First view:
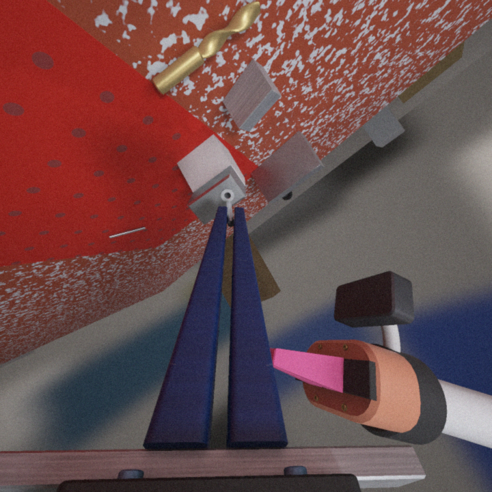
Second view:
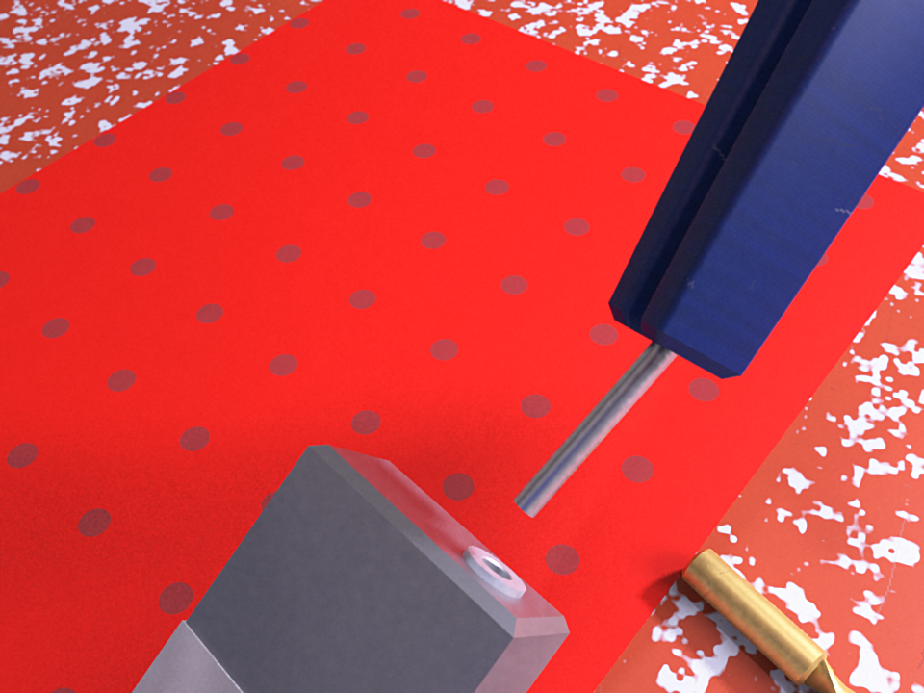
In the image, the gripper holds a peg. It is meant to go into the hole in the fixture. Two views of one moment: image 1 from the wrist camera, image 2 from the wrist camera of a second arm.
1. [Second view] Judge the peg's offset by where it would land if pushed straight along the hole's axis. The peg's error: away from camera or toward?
Toward the camera.
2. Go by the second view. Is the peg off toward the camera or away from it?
toward
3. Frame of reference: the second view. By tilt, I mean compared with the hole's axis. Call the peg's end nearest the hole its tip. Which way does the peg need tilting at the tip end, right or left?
Right
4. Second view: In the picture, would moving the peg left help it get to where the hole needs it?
No
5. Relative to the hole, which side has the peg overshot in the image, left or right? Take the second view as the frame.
Left
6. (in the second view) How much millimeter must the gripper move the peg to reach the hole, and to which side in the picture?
2.1 mm to the right
